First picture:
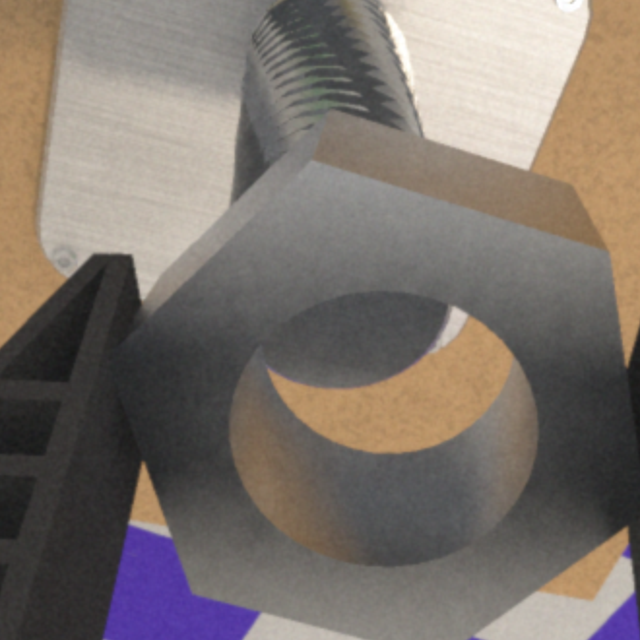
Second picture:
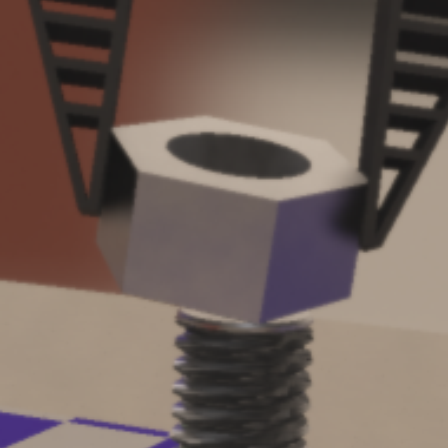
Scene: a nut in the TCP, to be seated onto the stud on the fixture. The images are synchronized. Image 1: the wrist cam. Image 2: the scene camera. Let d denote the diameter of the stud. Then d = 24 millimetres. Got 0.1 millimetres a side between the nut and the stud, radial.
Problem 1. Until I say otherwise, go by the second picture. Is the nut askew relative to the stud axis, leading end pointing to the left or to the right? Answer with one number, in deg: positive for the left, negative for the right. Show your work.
Leading end at (221, 270)
20 mm back along its center line: (238, 157)
If it were straight, that would be at (226, 151)
The difference has a component of 12.2 px to the right
At about 6.05 px/mm, that's 12.2 / 6.05 = 2.0 mm
Its tail end leans asin(2.0 / 20) = 6° that way, so its leading end points to the left
Final answer: 6

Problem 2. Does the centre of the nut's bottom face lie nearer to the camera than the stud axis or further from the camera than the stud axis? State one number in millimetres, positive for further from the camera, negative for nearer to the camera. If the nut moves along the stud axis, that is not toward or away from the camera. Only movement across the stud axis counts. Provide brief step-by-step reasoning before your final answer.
The second picture: leading end at (221, 270), stud at (245, 310)
The first picture: leading end at (388, 341), stud at (340, 300)
Let g be the gap along the axis, d the offset away from the second picture's camera, and s the offset to the right in the second picture
s ≈ -4.4 mm
In the second picture it looks 6.4 mm out along the axis: 0.98 g + 0.18 d = 6.4
In the first picture it looks 4.1 mm out along the axis: 0.53 g + 0.84 d - 0.09 s = 4.1
Solving: g = 6.5 mm, d = 0.3 mm
Final answer: 0.3

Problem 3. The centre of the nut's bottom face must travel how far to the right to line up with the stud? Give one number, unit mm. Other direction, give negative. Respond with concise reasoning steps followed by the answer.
Leading end at (221, 270), stud at (245, 310)
Gap along the axis ≈ 6.5 mm
Pushed straight on, it lands at (219, 309)
Its miss has a component of 26.1 px to the left
Scale that way ≈ 5.98 px/mm
Offset = 26.1 / 5.98 = 4.4 mm
Final answer: 4.4

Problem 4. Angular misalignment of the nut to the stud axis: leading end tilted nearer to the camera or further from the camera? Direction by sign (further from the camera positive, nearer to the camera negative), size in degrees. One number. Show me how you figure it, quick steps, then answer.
If it were straight, the nut would be seen about 81° from end-on
It's seen about 69° from end-on
Its tail end leans 81 - 69 = 12° nearer to the camera, so its leading end points further from the camera
Final answer: 12
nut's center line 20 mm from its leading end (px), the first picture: (383, 435)
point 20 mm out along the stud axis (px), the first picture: (347, 424)
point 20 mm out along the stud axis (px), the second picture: (251, 191)
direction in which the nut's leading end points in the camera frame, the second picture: [-0.16, 0.96, 0.22]
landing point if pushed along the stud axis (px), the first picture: (383, 304)

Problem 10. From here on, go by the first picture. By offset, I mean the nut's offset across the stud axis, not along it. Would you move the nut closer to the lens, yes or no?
Yes

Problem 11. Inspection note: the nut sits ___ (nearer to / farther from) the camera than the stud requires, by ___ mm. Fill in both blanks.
Farther from, 1.0 mm
